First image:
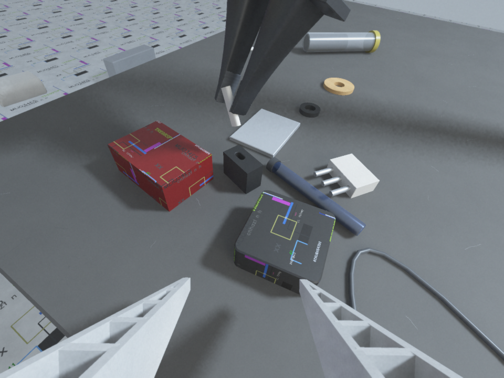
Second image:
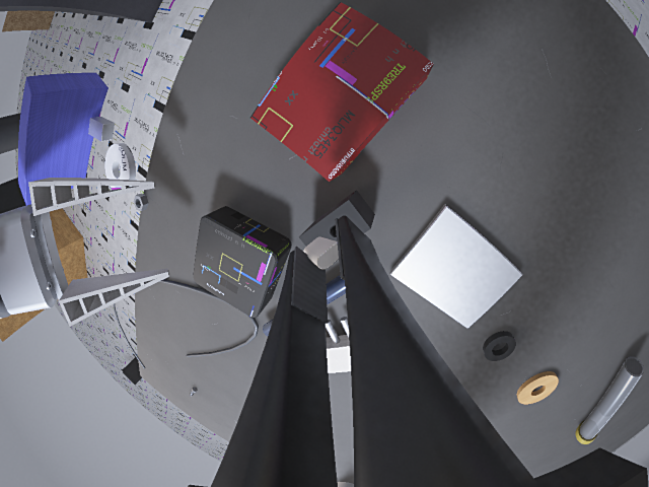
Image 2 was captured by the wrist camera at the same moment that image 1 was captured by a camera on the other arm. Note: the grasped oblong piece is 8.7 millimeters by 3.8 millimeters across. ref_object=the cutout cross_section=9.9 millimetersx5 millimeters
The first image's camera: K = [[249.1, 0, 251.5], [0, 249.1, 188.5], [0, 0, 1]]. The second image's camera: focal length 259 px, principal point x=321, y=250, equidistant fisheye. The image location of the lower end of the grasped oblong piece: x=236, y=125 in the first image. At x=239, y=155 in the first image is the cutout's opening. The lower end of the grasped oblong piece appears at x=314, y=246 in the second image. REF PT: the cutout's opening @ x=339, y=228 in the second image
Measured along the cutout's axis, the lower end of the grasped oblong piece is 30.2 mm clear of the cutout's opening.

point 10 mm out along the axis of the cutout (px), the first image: x=240, y=145
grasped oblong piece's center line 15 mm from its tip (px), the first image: x=230, y=104
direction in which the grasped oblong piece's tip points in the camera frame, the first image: [0.25, 0.90, 0.36]
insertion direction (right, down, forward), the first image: [-0.07, 0.66, 0.75]
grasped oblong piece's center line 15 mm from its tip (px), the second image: x=322, y=251
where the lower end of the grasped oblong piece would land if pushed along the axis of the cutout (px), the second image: x=333, y=221
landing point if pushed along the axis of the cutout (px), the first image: x=235, y=157
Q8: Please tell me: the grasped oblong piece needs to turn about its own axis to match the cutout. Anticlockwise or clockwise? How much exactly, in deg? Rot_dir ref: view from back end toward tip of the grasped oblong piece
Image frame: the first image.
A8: 1 deg anticlockwise
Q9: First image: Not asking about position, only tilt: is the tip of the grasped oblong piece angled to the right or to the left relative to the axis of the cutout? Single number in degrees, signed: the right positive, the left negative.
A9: 18
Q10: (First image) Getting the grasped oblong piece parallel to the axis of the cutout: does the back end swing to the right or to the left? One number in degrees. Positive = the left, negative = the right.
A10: -18
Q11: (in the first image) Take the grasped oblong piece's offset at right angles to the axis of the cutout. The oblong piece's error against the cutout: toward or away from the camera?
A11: Toward
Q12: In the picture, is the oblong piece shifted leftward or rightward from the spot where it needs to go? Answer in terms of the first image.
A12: It's shifted leftward.
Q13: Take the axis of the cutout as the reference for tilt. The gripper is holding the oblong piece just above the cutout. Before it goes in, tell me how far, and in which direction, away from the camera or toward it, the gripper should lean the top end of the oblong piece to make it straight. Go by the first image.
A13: 27 degrees, toward the camera
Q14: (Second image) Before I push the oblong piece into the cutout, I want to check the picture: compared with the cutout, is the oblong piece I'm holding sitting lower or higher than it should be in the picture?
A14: higher
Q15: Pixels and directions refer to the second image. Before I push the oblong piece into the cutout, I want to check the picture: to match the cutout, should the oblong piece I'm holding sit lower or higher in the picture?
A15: lower
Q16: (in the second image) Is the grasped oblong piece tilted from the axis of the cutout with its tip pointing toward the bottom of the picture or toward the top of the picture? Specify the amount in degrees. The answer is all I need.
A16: 18 deg down
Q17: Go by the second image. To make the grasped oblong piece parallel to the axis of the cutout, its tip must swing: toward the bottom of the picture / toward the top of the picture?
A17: up
